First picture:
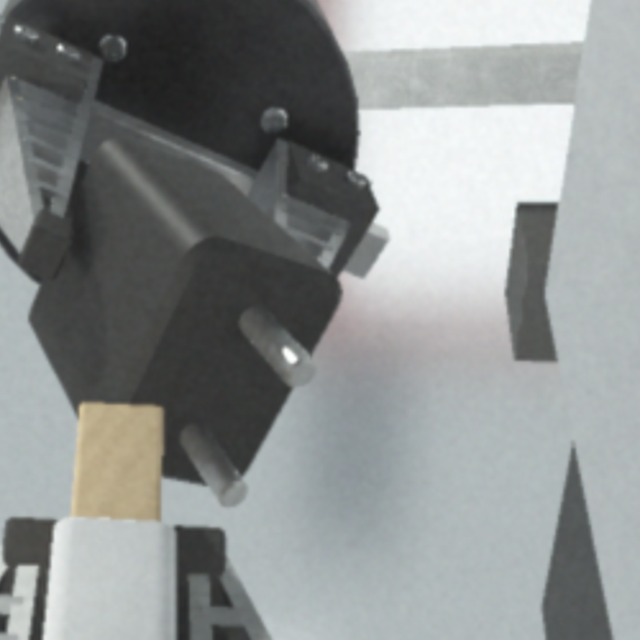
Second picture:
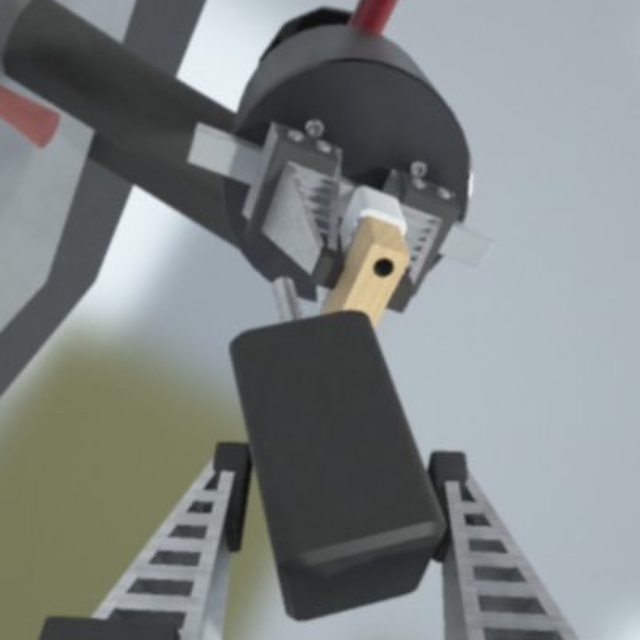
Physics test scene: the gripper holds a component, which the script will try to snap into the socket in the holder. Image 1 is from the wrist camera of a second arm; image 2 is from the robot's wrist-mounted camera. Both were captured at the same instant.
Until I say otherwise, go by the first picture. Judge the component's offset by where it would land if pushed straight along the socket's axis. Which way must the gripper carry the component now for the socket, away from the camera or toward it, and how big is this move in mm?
Toward the camera, 4.6 mm.
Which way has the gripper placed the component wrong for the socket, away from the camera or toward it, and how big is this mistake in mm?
Away from the camera, 4.6 mm.
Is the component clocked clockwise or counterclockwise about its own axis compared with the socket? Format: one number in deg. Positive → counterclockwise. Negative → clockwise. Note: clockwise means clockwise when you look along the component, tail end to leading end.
24.7
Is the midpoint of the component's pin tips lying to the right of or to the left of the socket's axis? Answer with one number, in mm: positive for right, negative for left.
18.5
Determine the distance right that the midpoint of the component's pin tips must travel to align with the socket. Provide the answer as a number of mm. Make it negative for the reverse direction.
-18.5
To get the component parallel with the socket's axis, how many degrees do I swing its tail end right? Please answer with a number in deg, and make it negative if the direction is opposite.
20.6
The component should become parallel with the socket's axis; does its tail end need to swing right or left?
right
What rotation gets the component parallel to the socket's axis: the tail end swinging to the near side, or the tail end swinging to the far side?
near side
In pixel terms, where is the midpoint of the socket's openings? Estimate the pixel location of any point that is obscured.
[117, 484]
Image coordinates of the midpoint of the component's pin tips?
[267, 437]
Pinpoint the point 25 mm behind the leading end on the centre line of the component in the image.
[196, 345]
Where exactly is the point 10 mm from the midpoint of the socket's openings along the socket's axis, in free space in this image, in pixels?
[120, 421]
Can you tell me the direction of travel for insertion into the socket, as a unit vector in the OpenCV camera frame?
[-0.05, 0.76, -0.65]
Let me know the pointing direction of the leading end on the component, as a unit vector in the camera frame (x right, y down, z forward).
[0.29, 0.54, -0.79]
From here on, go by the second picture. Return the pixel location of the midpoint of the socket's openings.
[366, 303]
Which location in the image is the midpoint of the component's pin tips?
[284, 312]
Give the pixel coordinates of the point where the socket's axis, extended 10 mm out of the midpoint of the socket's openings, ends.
[370, 325]
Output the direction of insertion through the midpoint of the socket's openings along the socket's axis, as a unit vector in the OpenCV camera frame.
[-0.03, -0.59, 0.81]
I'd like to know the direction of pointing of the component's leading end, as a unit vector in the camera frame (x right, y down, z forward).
[-0.24, -0.82, 0.52]
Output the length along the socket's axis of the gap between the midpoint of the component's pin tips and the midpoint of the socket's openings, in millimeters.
11.0
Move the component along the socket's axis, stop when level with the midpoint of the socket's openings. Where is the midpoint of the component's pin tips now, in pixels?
[284, 288]
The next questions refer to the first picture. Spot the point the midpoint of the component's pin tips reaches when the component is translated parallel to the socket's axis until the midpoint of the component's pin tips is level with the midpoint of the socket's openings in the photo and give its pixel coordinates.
[272, 506]
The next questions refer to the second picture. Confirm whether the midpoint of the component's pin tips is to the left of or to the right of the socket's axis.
left
